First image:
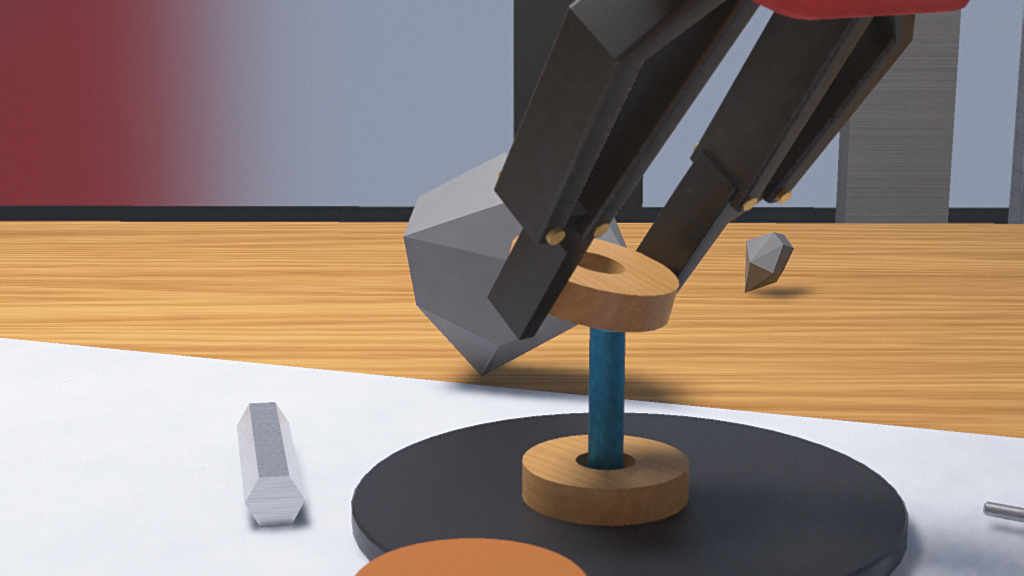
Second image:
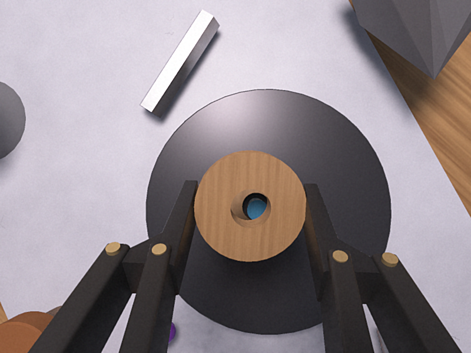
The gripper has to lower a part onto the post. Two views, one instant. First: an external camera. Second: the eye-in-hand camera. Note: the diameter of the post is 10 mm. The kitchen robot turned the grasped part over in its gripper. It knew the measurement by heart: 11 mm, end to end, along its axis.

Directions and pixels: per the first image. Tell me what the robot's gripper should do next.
Swing the part's tail end 13° to the left and 5° away from the viewer, pivoting on its leading end. Move the part 6.0 mm to the right. Then slide it straight on.
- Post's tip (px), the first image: x=607, y=327
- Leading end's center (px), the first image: x=586, y=298
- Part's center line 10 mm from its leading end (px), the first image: x=594, y=264
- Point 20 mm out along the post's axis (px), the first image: x=608, y=256
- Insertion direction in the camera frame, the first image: [0.00, 0.98, 0.22]
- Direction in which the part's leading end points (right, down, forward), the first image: [-0.23, 0.92, 0.31]
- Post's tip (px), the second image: x=257, y=210
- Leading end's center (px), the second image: x=248, y=202
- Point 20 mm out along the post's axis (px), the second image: x=258, y=213
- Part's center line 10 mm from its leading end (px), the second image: x=250, y=208
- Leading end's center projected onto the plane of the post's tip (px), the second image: x=248, y=201
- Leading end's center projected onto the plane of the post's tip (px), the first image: x=585, y=327
